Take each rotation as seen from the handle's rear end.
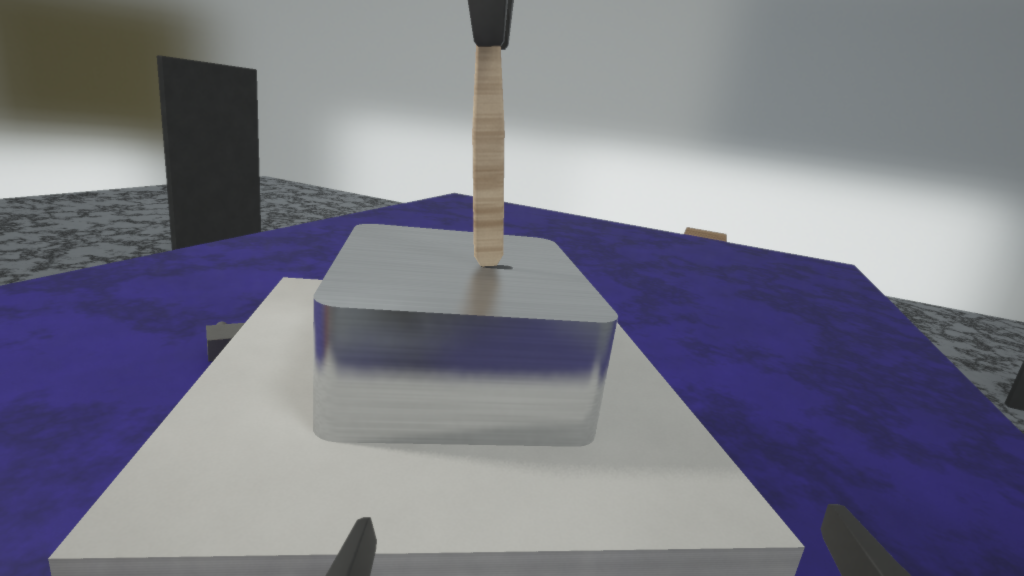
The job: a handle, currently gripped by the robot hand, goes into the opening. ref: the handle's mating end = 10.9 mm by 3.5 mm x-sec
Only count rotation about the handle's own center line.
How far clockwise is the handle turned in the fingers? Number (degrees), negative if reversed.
-19
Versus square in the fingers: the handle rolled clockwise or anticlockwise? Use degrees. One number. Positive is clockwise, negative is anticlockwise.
-19
